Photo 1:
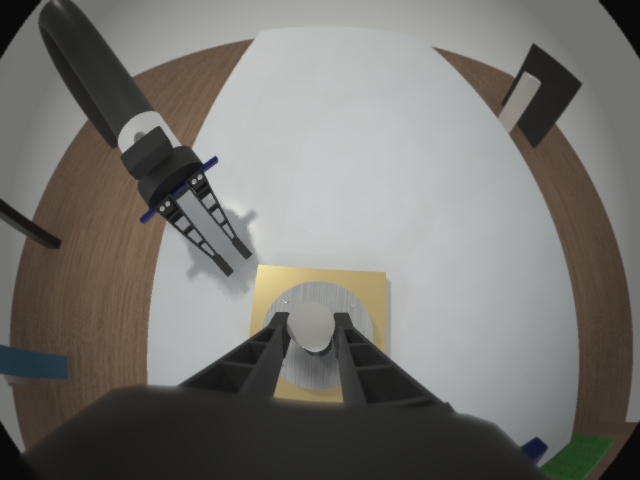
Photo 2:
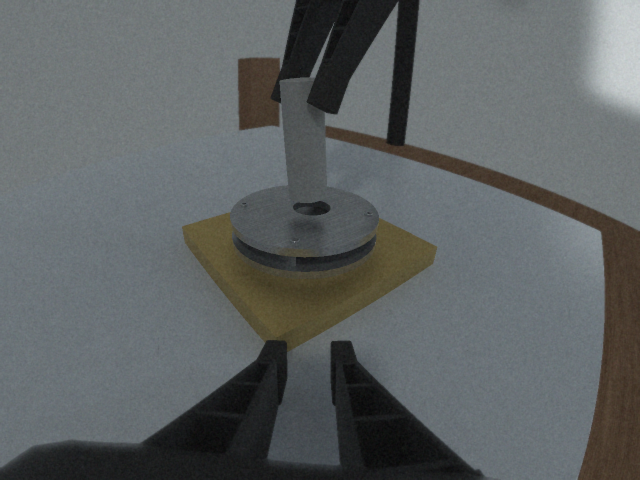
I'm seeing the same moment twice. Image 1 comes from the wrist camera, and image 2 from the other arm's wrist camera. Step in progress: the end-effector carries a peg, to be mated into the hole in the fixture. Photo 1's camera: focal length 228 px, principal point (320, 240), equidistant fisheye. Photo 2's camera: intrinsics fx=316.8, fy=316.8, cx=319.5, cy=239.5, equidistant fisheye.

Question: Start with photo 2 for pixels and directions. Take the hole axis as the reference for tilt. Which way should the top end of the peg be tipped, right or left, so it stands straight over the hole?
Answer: It should be tipped right.
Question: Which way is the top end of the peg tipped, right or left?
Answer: It's tipped left.
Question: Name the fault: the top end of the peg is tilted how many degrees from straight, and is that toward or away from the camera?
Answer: 5 degrees toward the camera
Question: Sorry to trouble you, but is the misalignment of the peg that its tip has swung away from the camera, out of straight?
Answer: Yes
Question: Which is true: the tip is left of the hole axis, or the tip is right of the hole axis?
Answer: left
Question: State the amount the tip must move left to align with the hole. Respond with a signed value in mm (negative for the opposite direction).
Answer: -2.9
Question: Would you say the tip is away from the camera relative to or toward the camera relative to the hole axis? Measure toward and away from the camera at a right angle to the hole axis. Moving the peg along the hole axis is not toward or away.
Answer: toward
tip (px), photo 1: (315, 337)
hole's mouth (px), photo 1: (317, 343)
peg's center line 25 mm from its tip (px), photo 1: (314, 334)
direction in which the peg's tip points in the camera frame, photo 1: [0.01, 0.50, 0.87]
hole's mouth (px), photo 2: (311, 207)
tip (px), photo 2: (308, 194)
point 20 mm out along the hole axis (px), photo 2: (312, 181)
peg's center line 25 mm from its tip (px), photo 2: (306, 160)
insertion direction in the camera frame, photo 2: [-0.04, 0.87, 0.50]
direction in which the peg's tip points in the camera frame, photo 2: [0.04, 0.82, 0.57]
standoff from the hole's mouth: 12.3 mm
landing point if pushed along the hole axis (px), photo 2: (307, 210)
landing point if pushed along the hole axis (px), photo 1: (315, 337)
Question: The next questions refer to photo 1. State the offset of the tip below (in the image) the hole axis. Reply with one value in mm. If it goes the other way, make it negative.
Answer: -5.7
